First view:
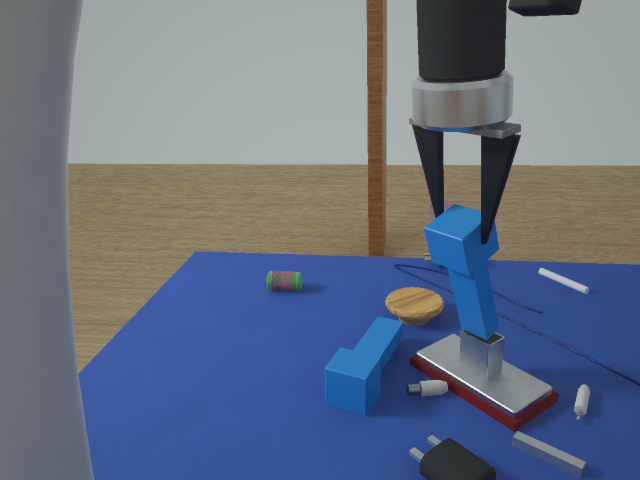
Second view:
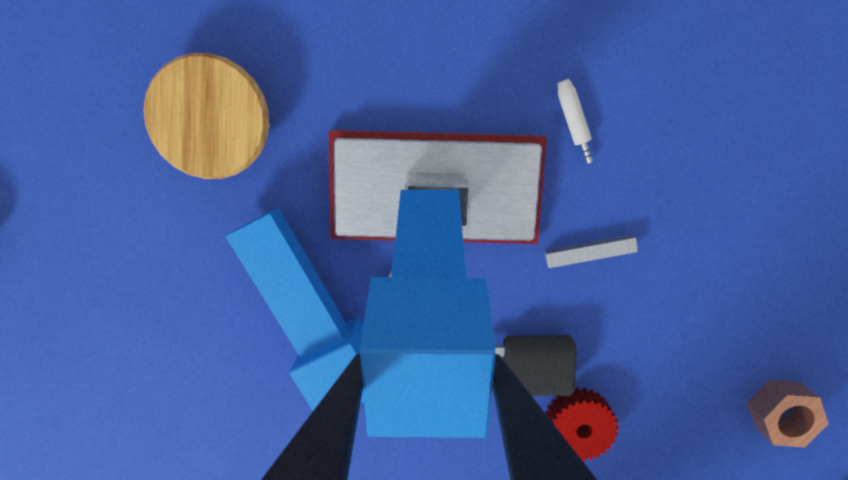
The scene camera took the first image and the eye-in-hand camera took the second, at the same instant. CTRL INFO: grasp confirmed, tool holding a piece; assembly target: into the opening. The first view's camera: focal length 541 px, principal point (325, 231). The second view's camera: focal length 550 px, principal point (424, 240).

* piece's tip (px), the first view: (479, 328)
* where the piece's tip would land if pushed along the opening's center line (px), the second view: (429, 204)
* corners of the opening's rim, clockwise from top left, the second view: (407, 186), (468, 187), (466, 225), (407, 224)
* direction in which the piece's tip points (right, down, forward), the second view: [0.01, -0.55, 0.84]
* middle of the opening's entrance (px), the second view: (437, 206)

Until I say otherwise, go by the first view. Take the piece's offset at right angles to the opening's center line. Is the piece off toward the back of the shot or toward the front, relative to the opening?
Toward the back

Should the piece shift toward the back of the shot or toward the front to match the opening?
Toward the front
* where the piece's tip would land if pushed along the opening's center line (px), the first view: (479, 332)
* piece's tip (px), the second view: (429, 206)
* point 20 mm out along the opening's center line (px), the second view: (438, 214)
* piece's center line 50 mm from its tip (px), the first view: (471, 289)
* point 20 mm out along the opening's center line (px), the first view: (483, 316)
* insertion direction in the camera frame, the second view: [0.00, -0.26, 0.97]

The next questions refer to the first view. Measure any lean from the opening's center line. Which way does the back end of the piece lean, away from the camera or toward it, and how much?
Toward the camera, 14 degrees.

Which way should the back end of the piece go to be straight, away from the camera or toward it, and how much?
Away from the camera, 14 degrees.
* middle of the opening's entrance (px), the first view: (482, 334)

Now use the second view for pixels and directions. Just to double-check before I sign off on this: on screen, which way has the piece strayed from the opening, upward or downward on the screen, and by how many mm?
Upward, 1.0 mm

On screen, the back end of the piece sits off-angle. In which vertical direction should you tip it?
Up

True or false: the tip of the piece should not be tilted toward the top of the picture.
True
